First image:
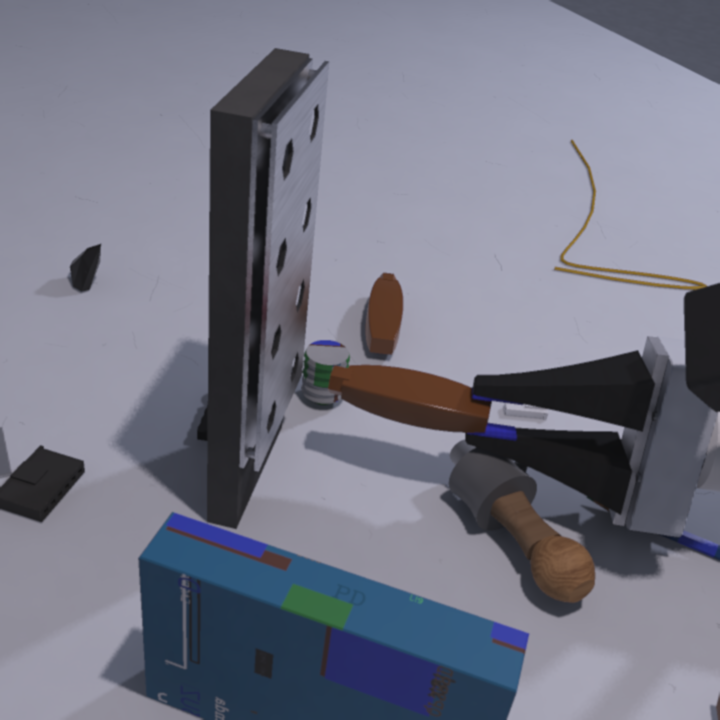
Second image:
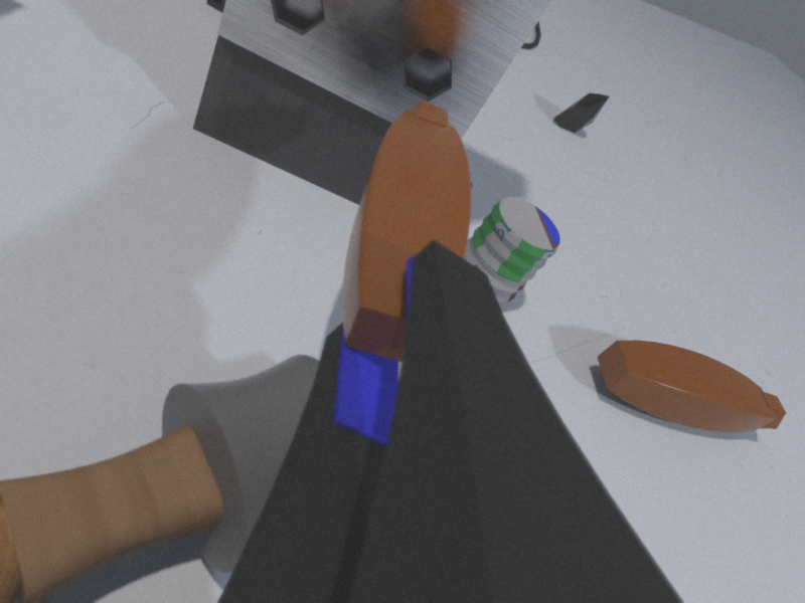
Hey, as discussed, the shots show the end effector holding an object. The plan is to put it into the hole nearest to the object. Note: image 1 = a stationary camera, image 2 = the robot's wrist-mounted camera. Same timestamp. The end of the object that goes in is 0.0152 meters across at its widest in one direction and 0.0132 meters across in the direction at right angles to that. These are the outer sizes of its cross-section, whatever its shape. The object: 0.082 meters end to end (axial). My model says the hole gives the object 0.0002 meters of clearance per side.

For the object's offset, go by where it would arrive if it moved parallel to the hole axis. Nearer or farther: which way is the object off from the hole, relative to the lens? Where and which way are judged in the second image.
Farther
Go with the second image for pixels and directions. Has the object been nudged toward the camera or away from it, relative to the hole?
Away from it
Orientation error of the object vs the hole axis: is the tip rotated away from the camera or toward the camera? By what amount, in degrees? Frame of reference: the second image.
away, 1°
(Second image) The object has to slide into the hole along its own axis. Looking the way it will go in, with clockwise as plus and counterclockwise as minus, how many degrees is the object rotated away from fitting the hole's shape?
-9°
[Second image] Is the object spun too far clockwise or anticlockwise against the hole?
anticlockwise
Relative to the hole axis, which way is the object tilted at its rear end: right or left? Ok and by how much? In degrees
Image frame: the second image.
left, 1°
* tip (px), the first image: [331, 379]
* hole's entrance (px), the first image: [294, 367]
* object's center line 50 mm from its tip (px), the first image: [426, 400]
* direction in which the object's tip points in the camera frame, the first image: [-0.97, -0.22, 0.13]
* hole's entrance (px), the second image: [427, 74]
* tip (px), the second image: [425, 124]
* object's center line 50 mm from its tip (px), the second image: [408, 231]
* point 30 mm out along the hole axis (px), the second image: [420, 123]
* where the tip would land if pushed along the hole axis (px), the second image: [429, 94]
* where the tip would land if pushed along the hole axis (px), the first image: [295, 371]
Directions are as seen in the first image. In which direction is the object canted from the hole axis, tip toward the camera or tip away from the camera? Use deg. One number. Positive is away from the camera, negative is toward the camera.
1
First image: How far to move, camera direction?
5.8 mm toward the camera.
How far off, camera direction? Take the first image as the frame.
5.8 mm too far from the camera.
